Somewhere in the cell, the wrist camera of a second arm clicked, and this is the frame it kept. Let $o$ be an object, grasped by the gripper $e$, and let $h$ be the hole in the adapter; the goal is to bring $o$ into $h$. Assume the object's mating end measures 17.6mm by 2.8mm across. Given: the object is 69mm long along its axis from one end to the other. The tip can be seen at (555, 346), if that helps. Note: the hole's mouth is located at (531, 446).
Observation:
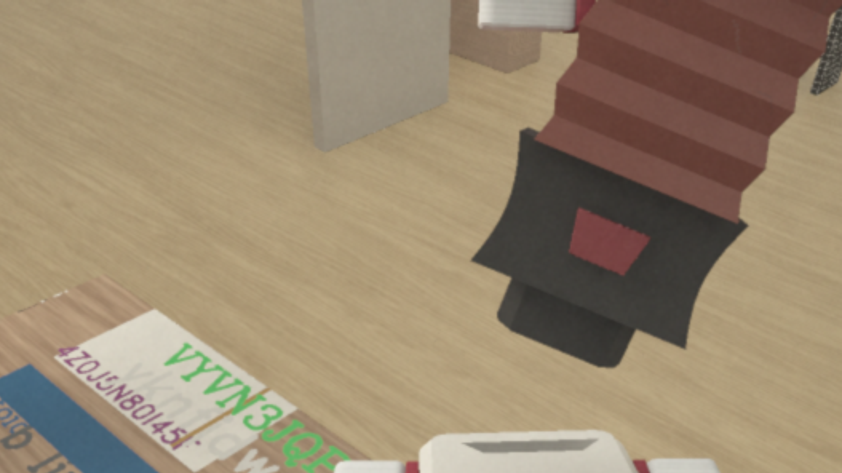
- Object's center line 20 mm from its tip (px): (620, 200)
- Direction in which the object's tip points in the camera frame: [-0.35, 0.85, 0.40]
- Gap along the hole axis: 14 mm
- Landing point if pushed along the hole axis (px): (551, 443)

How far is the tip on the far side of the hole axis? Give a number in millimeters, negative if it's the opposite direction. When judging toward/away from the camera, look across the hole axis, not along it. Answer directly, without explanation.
1

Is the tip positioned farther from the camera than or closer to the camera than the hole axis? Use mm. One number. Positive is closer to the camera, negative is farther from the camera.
-1

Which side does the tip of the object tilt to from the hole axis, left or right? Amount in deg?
21 degrees left

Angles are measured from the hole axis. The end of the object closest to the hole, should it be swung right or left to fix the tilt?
It should be swung right.

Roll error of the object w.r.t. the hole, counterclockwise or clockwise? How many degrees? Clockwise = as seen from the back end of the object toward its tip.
12 degrees clockwise
